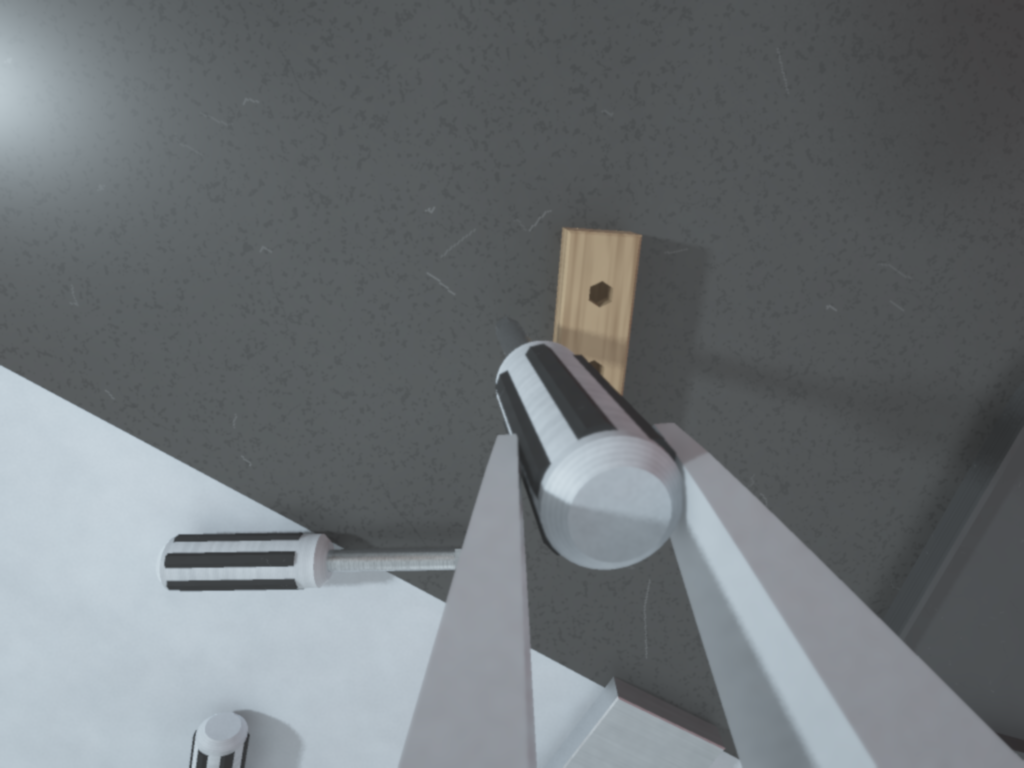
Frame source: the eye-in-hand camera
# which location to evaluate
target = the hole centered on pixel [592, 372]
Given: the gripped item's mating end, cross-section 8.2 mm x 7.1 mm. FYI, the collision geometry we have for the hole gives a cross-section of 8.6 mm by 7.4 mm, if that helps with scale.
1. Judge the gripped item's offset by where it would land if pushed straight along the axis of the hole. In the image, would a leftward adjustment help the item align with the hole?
No
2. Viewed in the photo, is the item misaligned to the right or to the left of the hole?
Left
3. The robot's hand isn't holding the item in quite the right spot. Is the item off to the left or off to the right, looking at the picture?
It's off to the left.
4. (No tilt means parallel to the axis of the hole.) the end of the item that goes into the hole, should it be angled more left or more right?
right
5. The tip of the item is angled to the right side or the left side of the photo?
It is angled to the left side.
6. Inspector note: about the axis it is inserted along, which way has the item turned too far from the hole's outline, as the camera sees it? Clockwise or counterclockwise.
counterclockwise
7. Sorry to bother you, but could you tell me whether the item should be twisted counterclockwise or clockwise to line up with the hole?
Clockwise
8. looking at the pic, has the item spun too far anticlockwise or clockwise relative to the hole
anticlockwise
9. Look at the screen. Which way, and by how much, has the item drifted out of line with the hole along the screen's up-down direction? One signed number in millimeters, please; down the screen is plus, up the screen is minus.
-15.8 mm
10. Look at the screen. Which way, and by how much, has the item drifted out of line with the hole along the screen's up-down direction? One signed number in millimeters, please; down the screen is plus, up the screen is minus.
-15.8 mm
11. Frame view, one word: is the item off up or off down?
up
